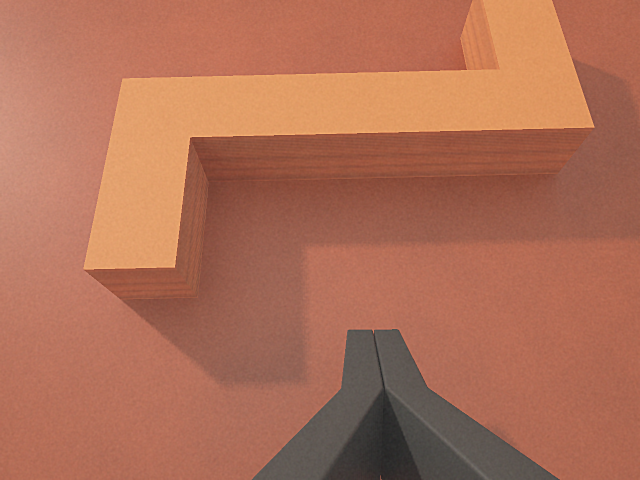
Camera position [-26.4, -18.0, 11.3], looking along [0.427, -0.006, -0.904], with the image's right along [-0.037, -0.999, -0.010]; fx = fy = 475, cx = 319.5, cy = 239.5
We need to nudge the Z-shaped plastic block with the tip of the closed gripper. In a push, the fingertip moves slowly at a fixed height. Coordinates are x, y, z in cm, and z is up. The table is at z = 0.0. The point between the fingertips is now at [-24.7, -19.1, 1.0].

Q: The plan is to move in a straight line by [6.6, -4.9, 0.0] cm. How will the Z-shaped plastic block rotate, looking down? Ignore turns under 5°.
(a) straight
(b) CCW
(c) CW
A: b
